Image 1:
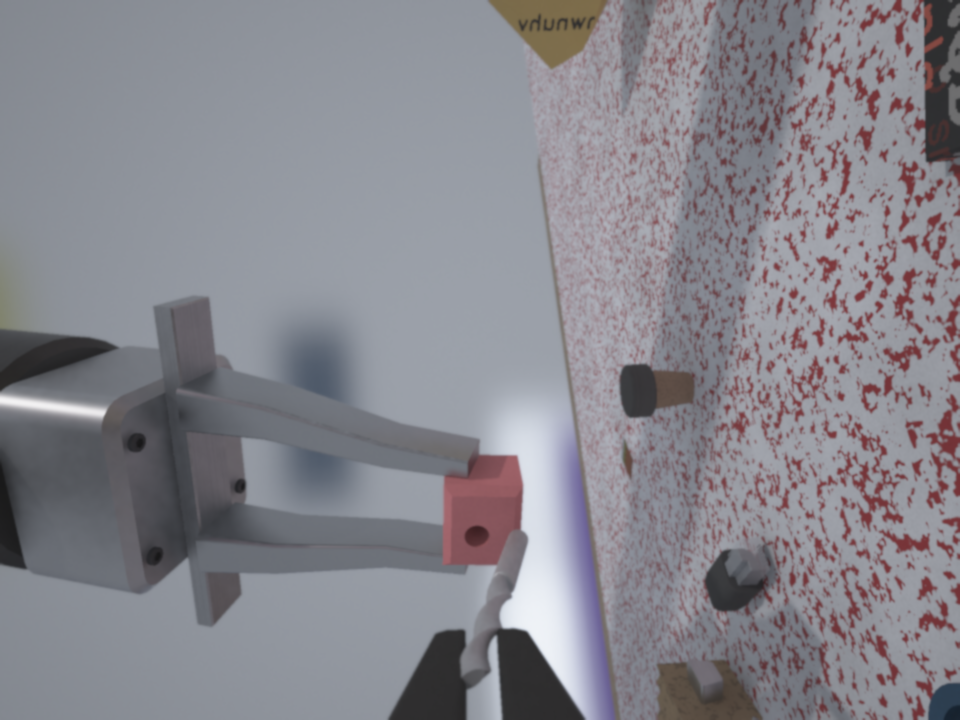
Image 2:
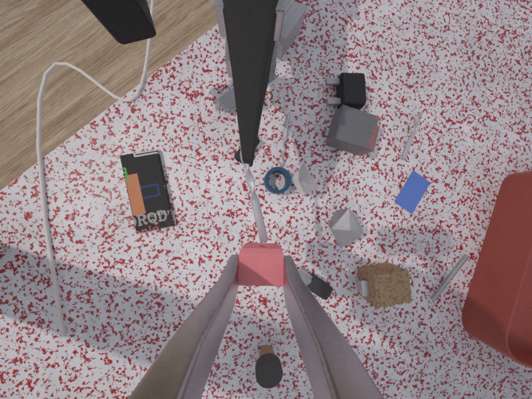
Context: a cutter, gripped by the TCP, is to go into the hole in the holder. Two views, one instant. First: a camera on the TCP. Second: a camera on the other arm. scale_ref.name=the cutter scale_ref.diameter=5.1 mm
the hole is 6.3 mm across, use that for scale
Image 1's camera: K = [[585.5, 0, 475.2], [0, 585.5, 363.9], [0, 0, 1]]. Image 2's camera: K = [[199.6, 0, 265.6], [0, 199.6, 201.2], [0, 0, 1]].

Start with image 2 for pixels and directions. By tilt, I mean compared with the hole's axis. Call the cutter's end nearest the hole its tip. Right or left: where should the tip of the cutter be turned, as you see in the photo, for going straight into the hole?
left

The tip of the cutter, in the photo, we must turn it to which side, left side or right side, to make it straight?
left

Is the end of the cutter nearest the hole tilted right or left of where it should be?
right

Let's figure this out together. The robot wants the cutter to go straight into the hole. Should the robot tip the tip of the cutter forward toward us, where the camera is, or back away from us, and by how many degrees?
Forward toward us, 13 degrees.

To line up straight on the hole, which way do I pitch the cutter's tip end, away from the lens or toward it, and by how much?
Toward the lens, 13°

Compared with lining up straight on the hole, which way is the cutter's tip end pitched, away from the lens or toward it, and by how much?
Away from the lens, 13°

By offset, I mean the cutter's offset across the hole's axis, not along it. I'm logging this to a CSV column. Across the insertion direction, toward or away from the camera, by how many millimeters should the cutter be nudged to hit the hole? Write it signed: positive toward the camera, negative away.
10.4

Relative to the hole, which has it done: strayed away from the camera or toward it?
away

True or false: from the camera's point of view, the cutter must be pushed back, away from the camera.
False
